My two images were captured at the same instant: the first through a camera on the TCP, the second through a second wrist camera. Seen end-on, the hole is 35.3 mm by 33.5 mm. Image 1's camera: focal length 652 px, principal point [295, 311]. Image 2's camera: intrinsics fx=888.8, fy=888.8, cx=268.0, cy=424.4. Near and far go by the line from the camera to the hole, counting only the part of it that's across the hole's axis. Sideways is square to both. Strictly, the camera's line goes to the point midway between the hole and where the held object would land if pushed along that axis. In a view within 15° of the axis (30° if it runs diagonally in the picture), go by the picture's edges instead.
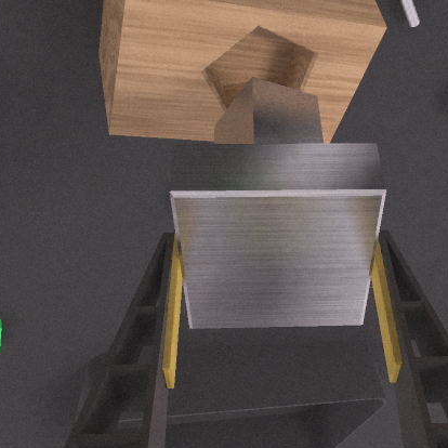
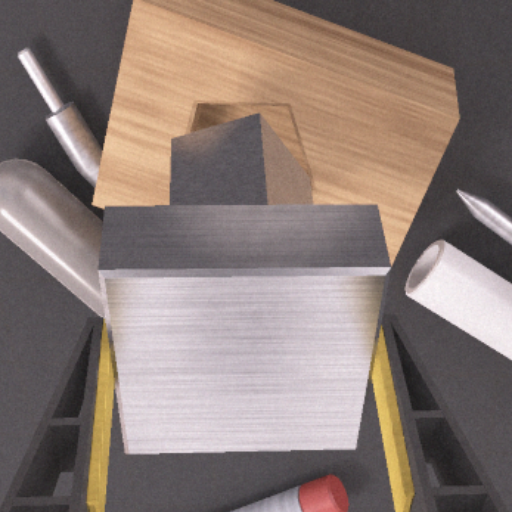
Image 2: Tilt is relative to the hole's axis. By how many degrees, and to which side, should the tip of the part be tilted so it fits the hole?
14° to the right
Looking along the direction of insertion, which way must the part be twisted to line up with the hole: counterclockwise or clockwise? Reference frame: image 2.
clockwise
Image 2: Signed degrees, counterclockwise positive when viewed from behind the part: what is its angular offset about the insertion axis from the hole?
+15
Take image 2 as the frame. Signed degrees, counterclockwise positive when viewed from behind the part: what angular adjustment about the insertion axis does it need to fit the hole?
-15
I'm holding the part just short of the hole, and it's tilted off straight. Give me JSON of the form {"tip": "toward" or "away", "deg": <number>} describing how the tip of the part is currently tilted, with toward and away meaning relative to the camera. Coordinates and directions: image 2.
{"tip": "toward", "deg": 7}
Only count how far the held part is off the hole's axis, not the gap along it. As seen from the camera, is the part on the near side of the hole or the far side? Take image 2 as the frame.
near
